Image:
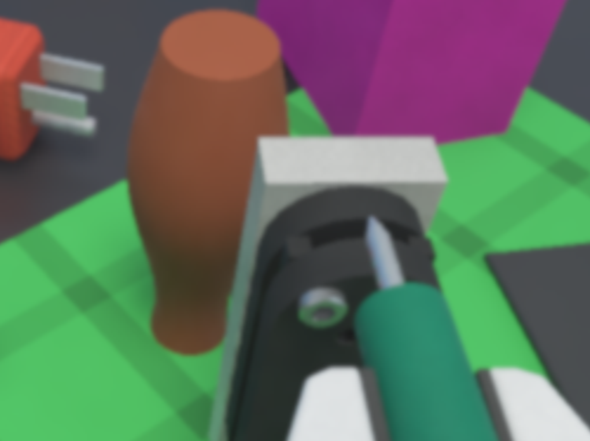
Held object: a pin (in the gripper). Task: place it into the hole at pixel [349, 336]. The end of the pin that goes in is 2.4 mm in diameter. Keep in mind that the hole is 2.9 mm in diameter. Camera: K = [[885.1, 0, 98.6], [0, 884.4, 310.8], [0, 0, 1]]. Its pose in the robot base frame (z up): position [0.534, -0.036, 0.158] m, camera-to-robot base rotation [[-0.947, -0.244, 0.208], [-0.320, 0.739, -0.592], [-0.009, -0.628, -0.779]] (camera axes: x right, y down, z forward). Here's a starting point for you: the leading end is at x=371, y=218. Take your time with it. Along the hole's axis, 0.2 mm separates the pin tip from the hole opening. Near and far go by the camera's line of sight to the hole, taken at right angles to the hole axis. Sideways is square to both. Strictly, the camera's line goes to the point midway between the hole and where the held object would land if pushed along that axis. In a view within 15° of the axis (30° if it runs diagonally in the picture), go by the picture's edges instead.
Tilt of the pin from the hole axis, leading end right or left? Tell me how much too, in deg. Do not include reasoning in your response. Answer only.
left, 1.1°
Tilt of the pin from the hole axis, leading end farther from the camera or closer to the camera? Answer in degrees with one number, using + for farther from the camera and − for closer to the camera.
+6.6
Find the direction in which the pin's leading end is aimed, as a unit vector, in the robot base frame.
[0.29, -0.95, -0.11]
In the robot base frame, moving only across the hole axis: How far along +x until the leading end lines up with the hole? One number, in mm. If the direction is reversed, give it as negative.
-2
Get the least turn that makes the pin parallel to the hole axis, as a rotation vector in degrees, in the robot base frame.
[-6, -2, 1]
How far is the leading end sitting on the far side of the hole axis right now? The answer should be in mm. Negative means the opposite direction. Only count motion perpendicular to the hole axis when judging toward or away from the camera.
-22
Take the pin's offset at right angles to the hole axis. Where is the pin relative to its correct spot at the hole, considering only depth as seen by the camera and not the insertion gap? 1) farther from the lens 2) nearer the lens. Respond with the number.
2
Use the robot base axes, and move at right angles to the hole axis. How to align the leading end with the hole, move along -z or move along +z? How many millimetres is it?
-z, 22 mm
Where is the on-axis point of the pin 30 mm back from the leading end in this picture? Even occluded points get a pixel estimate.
x=436, y=432
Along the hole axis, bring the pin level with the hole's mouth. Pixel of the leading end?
x=371, y=217
